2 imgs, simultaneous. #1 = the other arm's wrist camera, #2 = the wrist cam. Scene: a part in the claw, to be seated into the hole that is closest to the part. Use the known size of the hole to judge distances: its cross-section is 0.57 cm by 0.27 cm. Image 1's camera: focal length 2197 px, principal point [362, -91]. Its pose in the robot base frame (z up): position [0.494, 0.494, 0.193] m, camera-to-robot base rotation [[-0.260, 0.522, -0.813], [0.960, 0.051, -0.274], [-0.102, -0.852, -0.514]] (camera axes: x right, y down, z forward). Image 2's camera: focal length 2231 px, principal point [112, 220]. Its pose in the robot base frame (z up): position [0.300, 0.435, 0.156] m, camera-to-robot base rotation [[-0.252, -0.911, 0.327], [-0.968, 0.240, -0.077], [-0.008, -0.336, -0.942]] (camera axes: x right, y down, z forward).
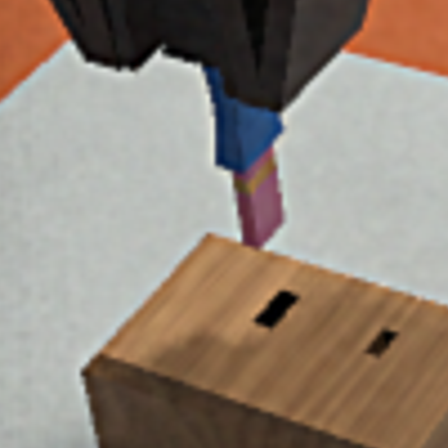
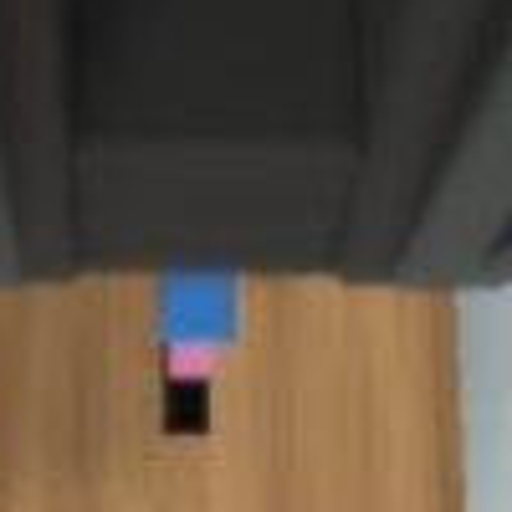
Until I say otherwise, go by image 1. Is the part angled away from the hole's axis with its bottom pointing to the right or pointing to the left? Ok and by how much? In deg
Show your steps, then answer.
Bottom at [264, 234]
10 mm back along its center line: [252, 156]
If it were straight, that would be at [252, 156]
The difference has a component of 0.0 px to the right
At about 9.97 px/mm, that's 0.0 / 9.97 = 0.0 mm
Its rear end leans asin(0.0 / 10) = 0° that way
=> 0 degrees
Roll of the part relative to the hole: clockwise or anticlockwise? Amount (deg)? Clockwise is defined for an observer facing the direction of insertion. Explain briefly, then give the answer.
Across its bottom, its midline runs from [256, 231] to [272, 236]
Matched to the hole, that would run from [256, 231] to [272, 236]
So it's rolled about 0°
=> 0 degrees
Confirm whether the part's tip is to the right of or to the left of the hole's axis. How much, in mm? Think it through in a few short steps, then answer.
Bottom at [264, 234], hole at [276, 308]
Gap along the axis ≈ 10.2 mm
Pushed straight in, it lands at [276, 308]
Its miss has a component of 0.0 px to the right
Scale that way ≈ 9.52 px/mm
Offset = 0.0 / 9.52 = 0.0 mm
=> 0.0 mm
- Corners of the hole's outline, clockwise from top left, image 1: [280, 288], [301, 295], [273, 329], [251, 322]
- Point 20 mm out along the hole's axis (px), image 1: [252, 158]
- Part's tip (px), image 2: [190, 329]
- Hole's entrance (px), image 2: [185, 383]
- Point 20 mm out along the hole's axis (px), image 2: [195, 267]
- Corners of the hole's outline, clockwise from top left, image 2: [160, 333], [210, 333], [210, 435], [160, 434]
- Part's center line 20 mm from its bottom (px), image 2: [201, 189]
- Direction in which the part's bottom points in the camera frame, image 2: [0.01, 0.34, 0.94]
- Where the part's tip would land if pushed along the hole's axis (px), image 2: [185, 383]
